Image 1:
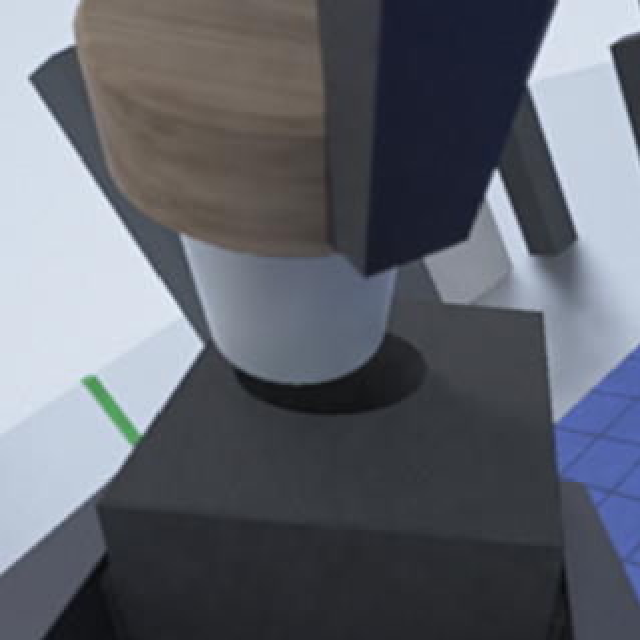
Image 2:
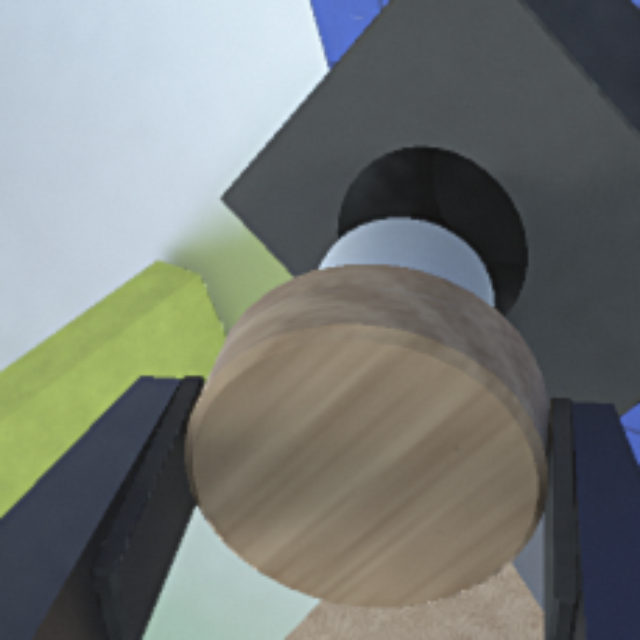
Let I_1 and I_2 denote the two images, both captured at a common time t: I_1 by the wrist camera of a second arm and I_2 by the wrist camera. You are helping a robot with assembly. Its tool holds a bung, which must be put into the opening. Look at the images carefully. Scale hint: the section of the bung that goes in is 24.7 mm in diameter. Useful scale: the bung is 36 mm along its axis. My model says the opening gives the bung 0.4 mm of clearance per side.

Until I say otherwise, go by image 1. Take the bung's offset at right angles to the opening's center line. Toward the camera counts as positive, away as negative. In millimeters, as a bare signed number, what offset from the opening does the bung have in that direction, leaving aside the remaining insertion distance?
2
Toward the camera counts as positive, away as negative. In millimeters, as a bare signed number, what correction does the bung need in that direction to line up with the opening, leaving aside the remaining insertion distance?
-2
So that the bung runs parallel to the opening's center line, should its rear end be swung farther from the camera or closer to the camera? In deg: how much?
Farther, 18°
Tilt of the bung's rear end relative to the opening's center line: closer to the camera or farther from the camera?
Closer
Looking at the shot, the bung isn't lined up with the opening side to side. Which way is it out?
Left
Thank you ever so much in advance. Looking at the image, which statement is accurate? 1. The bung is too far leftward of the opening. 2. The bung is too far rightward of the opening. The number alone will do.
1
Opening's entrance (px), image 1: (332, 364)
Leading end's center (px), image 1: (299, 319)
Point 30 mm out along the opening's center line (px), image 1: (326, 123)
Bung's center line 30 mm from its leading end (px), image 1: (285, 82)
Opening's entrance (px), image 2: (430, 248)
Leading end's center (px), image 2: (405, 299)
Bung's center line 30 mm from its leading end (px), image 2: (373, 447)
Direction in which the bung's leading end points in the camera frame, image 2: [0.02, -0.58, 0.82]
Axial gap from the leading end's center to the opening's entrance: 7 mm
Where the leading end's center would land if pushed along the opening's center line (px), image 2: (426, 280)
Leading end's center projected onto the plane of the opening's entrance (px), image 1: (301, 371)
